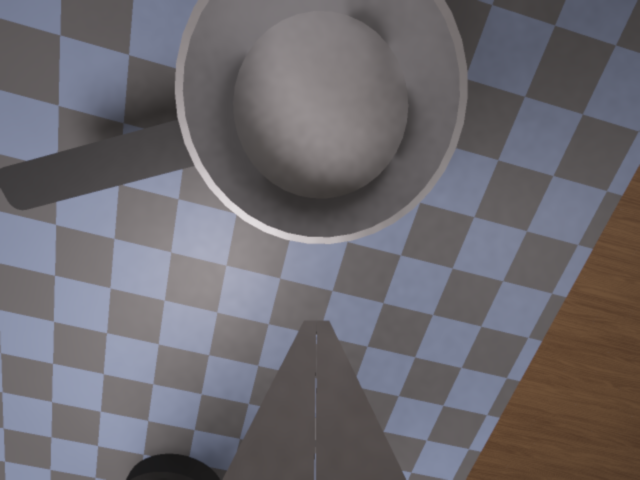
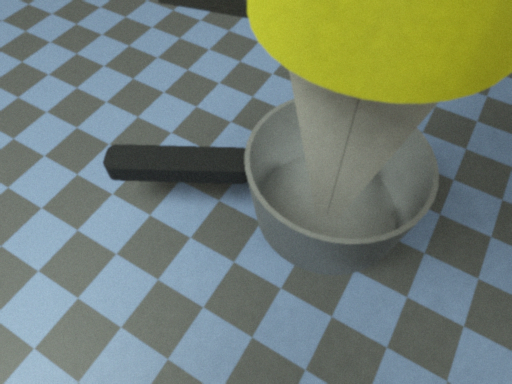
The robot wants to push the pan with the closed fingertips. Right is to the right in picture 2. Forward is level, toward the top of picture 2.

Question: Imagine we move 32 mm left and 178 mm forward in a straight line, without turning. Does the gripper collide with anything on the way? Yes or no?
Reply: No
